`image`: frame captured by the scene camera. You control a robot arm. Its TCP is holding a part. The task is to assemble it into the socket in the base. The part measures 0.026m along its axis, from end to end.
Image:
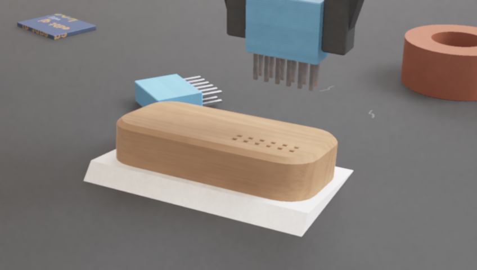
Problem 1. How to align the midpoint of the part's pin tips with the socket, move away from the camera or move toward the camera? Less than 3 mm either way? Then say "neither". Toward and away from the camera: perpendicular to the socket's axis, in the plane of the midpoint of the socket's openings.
Toward
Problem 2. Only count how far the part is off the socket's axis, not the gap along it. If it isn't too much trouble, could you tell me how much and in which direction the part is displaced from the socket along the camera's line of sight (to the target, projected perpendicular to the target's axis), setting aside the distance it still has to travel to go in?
10.5 mm away from the camera
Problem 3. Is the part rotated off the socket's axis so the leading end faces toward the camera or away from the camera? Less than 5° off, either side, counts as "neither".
Away
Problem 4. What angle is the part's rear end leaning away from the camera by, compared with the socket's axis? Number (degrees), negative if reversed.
-8
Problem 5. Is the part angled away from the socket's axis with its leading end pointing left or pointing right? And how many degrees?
Right, 2°
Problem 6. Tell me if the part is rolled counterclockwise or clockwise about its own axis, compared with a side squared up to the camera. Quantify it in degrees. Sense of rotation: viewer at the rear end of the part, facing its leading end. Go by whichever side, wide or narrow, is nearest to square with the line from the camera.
Clockwise, 24°
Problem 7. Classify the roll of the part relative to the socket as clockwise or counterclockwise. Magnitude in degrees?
Clockwise, 2°
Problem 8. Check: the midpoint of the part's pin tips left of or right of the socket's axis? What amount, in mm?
Right, 4.5 mm
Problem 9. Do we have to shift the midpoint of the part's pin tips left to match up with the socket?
Yes
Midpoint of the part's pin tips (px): [285, 82]
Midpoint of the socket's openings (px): [264, 143]
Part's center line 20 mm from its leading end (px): [287, 15]
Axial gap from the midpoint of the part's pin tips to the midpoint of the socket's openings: 15.3 mm
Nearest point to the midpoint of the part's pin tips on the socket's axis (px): [268, 90]
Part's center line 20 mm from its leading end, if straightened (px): [291, 13]
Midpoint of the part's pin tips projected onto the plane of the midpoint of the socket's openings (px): [281, 133]
